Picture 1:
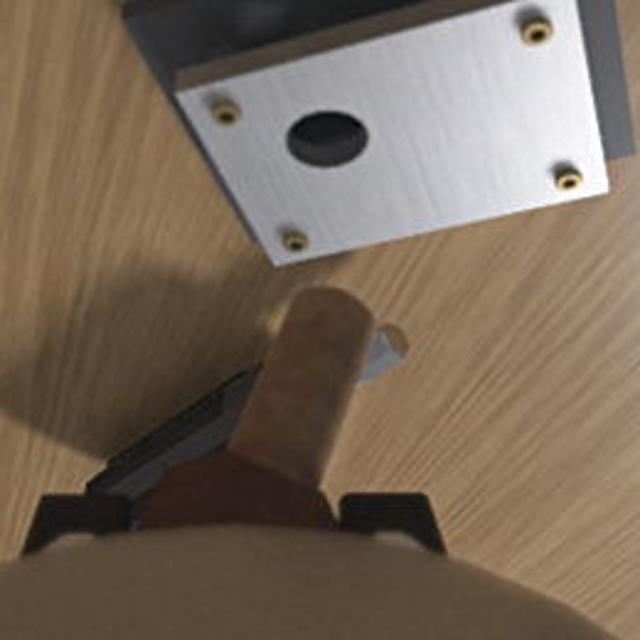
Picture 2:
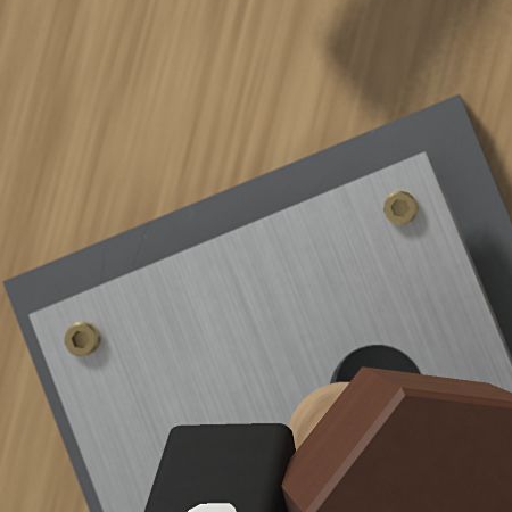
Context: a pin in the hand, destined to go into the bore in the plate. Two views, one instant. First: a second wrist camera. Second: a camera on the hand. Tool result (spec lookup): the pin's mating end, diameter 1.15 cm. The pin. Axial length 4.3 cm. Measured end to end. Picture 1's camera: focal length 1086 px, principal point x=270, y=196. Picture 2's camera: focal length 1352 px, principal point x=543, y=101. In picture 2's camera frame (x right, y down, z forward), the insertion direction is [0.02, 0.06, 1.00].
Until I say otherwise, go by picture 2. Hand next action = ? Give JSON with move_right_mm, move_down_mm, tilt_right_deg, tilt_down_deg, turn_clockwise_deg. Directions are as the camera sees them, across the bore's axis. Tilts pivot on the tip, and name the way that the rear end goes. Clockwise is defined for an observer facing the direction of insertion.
{"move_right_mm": -0.2, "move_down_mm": 0.0, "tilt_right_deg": -21, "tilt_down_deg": 1, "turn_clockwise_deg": 0}
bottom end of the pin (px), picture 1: x=337, y=307
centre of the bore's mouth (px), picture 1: x=327, y=140
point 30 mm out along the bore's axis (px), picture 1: x=338, y=309
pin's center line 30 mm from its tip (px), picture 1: x=254, y=515
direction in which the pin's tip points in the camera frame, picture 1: [0.34, -0.70, 0.62]
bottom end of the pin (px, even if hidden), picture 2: x=338, y=435
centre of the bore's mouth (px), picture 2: x=376, y=393
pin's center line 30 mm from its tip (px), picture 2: x=410, y=493
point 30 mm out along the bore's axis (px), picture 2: x=336, y=436
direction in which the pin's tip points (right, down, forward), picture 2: [-0.34, 0.07, 0.94]
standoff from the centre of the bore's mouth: 0.0297 m
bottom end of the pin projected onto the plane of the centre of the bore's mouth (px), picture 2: x=378, y=393
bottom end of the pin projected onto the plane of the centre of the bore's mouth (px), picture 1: x=325, y=140
